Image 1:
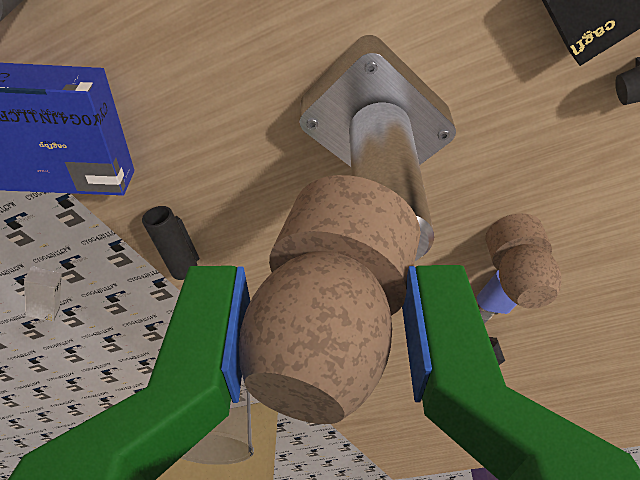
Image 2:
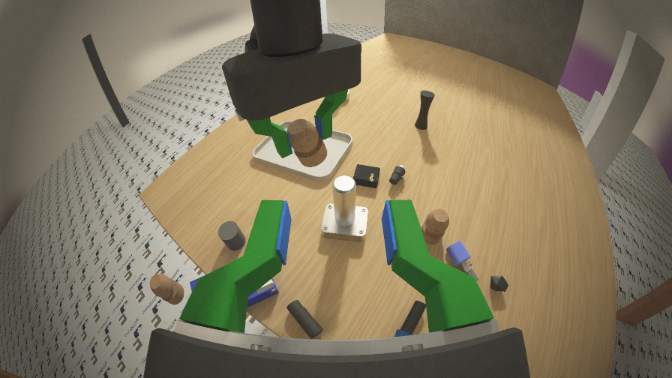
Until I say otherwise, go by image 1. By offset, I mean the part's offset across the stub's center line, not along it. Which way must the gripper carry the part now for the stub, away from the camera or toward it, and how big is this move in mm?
Away from the camera, 34.5 mm.
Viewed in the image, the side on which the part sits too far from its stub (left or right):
Left
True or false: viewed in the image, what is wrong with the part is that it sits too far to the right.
False
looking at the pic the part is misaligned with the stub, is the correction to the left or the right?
to the right
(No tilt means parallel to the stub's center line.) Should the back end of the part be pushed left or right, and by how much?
Right, 17°
